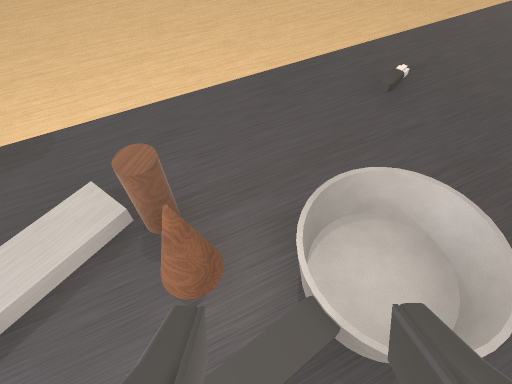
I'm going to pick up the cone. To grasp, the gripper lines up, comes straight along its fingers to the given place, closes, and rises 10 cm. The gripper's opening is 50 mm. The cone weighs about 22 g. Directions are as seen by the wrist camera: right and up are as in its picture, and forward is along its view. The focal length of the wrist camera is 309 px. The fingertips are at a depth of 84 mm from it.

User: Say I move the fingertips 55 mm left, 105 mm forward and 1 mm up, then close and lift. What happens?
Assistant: It's held firmly, and lifts cleanly.
